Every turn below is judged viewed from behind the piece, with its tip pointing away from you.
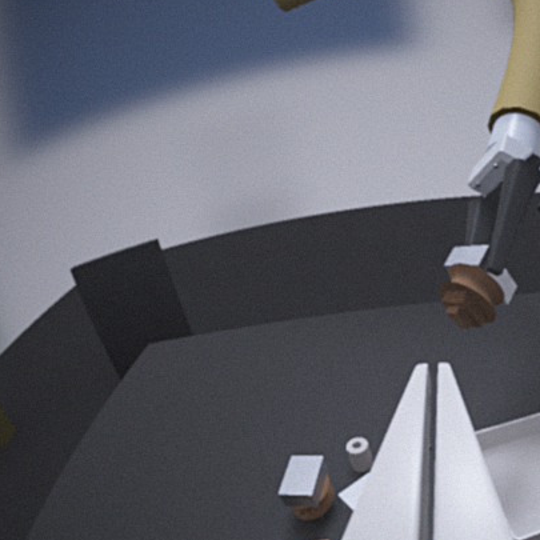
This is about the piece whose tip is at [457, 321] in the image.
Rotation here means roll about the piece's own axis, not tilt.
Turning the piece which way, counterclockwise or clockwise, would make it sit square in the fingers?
Clockwise
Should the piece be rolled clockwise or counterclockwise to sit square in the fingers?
Clockwise
